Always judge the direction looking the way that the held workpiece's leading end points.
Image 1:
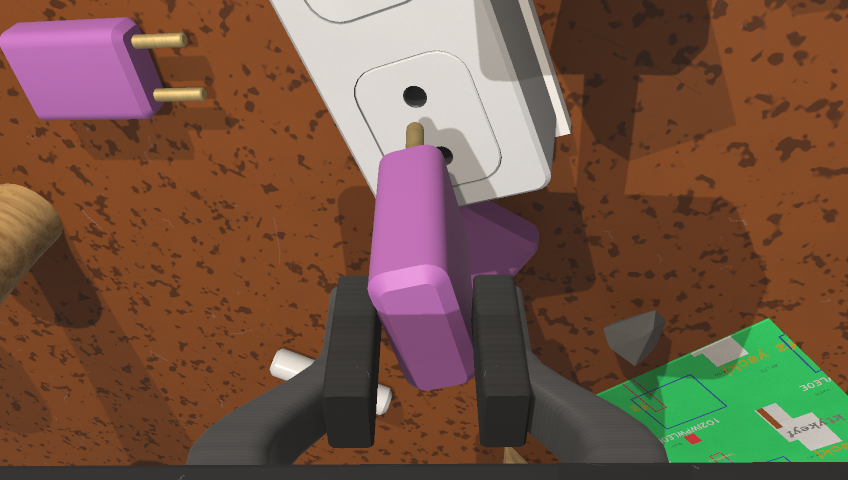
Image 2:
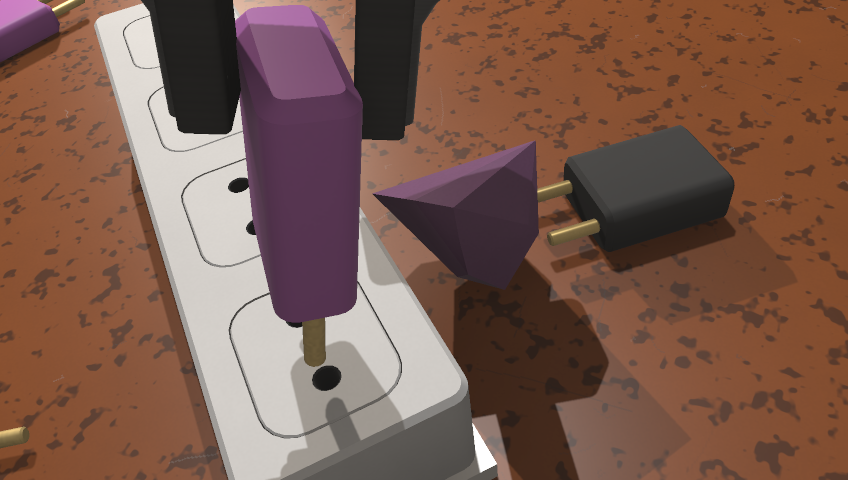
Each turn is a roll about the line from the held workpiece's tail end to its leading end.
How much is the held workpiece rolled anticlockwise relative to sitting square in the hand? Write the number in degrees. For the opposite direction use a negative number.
14.9
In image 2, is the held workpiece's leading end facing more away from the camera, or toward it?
away
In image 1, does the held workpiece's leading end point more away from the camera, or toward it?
away
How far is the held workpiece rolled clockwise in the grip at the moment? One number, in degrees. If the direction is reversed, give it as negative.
-14.9
